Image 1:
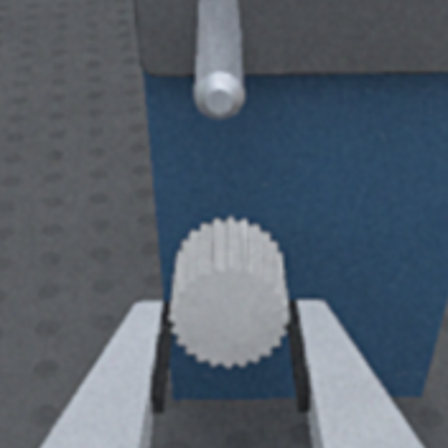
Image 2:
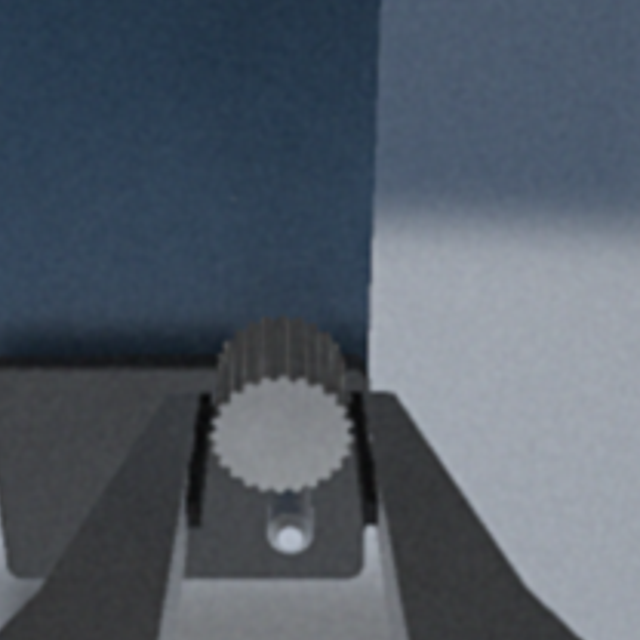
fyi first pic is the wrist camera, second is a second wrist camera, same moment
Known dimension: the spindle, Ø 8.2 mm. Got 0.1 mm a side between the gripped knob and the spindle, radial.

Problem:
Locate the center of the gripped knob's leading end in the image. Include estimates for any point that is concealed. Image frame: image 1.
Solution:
(229, 266)

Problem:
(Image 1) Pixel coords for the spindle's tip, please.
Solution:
(219, 101)

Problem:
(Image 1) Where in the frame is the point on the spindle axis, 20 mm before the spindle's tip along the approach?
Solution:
(220, 167)

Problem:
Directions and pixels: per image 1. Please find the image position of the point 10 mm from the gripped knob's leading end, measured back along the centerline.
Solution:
(229, 293)

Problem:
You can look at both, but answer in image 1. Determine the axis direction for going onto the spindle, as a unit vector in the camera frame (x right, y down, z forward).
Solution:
[-0.01, -0.68, 0.74]

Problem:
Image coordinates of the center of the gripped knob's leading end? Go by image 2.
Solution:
(281, 371)

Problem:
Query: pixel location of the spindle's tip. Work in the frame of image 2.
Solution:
(290, 538)

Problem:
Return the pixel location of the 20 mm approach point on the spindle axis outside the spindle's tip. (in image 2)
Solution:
(290, 605)

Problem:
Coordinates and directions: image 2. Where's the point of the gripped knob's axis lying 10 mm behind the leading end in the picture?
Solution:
(281, 404)

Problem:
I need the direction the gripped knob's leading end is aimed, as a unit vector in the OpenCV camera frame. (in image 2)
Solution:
[0.00, -0.53, 0.85]

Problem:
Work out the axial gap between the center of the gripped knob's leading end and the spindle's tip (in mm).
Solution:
2.5

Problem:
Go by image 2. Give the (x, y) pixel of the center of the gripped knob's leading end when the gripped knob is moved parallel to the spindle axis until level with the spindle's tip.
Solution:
(281, 365)

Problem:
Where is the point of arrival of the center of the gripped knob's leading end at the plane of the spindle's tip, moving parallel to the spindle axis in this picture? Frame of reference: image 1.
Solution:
(228, 257)

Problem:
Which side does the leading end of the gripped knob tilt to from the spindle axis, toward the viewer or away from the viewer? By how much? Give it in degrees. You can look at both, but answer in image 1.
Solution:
10 deg away

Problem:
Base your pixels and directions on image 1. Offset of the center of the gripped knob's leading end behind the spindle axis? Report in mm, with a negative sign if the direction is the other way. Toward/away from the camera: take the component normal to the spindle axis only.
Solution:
32.6

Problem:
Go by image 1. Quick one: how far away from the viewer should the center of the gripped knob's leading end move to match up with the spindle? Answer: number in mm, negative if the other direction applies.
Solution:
-32.6

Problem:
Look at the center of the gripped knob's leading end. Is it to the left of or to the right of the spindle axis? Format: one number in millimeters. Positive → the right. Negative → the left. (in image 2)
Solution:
-1.6

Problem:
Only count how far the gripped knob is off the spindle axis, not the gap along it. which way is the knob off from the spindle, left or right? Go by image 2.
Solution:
left
